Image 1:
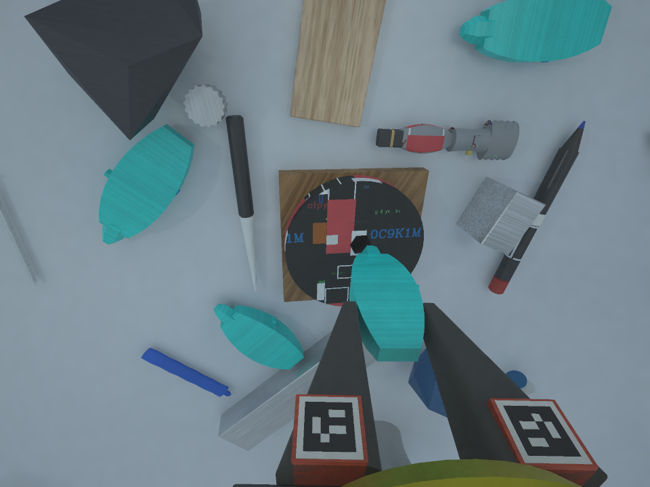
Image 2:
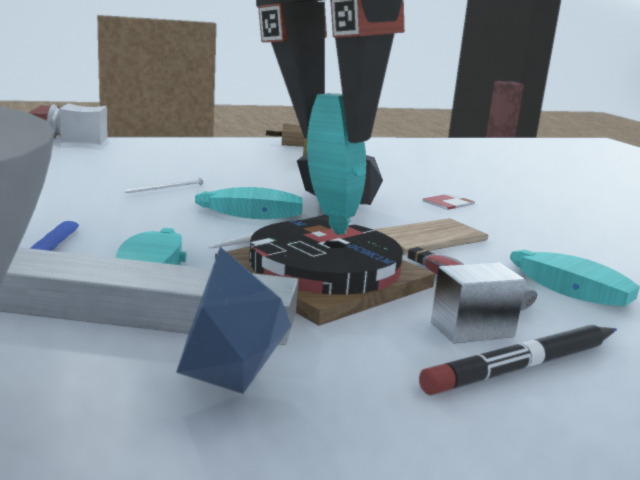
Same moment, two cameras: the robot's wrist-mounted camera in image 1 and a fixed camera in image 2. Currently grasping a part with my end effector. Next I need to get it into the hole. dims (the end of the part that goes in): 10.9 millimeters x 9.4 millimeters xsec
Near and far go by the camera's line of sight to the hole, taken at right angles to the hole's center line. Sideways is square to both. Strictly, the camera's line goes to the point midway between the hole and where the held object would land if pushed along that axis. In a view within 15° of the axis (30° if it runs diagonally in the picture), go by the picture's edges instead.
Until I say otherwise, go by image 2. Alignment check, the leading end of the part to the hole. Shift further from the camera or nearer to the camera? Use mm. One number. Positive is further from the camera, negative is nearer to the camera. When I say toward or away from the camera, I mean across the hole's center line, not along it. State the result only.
1.5
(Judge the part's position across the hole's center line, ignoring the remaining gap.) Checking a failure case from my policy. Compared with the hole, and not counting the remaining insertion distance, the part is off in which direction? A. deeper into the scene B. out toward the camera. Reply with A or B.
B
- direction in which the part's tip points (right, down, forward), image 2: [0.06, 0.95, 0.31]
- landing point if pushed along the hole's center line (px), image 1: x=366, y=243
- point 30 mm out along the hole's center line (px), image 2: x=340, y=187
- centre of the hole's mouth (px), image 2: x=334, y=244
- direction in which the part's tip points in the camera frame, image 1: [-0.02, -0.53, 0.85]
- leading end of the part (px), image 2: x=340, y=233
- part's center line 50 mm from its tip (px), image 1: x=388, y=316
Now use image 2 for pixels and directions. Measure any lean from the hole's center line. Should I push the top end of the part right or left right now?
Right
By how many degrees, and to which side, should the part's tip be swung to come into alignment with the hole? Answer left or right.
8 degrees, left
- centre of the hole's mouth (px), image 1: x=361, y=244
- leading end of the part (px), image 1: x=369, y=249
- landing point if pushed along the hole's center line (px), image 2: x=339, y=245
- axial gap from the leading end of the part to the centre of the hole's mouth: 6.5 mm
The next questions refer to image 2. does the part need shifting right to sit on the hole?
no
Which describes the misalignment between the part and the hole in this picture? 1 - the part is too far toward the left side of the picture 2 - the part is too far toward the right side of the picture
2
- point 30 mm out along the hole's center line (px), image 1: x=377, y=273
